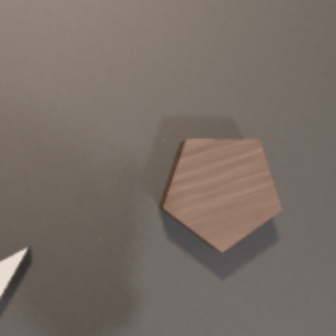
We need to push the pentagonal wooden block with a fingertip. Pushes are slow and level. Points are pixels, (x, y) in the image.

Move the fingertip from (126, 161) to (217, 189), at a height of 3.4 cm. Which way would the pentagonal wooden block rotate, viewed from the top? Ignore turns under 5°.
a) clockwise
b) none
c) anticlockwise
b
